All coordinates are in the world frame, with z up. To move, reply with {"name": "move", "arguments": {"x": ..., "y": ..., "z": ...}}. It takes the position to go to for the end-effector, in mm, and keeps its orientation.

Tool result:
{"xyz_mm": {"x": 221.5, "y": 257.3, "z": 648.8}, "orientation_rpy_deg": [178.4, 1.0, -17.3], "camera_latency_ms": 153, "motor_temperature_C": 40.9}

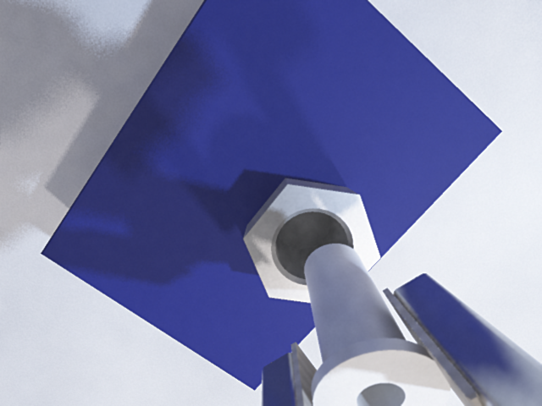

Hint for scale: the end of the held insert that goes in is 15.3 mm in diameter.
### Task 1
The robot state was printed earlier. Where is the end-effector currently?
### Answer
{"x": 221.5, "y": 257.3, "z": 648.8}
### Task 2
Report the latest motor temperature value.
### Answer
40.9 C
